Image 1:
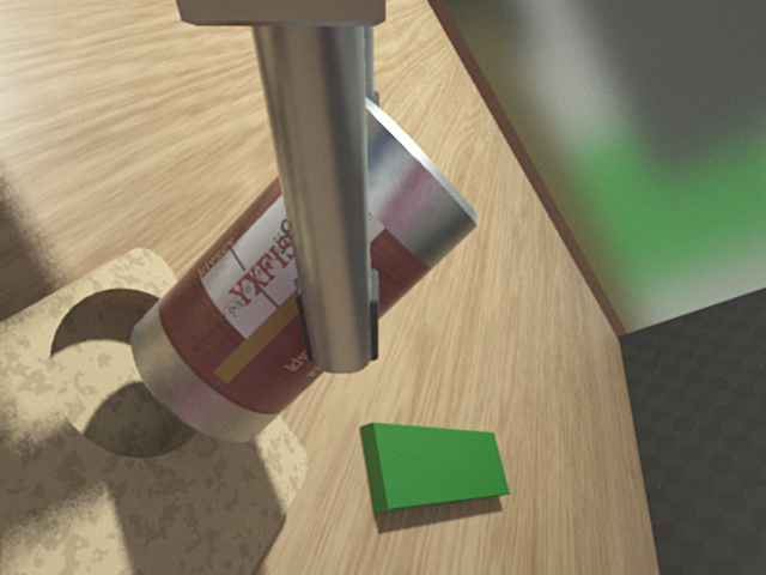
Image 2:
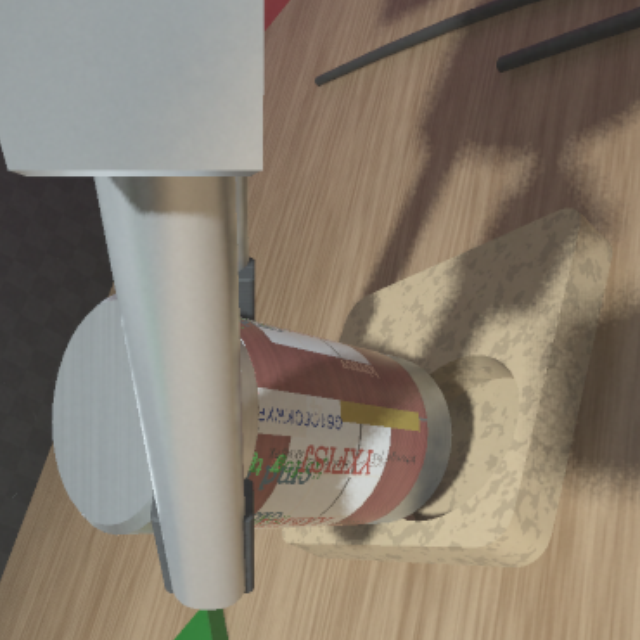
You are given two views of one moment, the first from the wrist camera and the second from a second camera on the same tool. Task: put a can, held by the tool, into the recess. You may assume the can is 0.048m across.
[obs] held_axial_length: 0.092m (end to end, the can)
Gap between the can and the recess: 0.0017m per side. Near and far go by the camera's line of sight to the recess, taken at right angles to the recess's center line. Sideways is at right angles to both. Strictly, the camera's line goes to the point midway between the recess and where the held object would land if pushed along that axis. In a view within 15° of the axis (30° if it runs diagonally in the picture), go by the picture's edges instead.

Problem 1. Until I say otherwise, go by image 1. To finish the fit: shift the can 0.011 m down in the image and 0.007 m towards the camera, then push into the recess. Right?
No. That move goes the wrong way. Tilt the can's tail end 18° down in the image and 19° towards the camera, pivoting on its leading end. Shift the can 0.011 m up in the image and 0.007 m towards the camera. Then push it straight in.
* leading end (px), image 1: (198, 380)
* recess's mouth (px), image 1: (141, 369)
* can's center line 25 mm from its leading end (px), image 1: (254, 323)
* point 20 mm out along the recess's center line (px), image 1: (183, 347)
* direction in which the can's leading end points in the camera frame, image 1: [-0.71, 0.68, 0.16]
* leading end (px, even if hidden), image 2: (380, 440)
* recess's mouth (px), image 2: (440, 437)
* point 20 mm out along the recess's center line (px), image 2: (391, 406)
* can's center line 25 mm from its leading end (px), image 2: (325, 435)
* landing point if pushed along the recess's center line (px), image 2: (406, 456)
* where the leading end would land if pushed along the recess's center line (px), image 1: (175, 391)

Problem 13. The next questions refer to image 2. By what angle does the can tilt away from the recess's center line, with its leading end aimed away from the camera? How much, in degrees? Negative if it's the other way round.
22

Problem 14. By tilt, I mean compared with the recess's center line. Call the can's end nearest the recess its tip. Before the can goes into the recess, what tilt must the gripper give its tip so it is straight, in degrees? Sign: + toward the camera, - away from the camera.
+22°
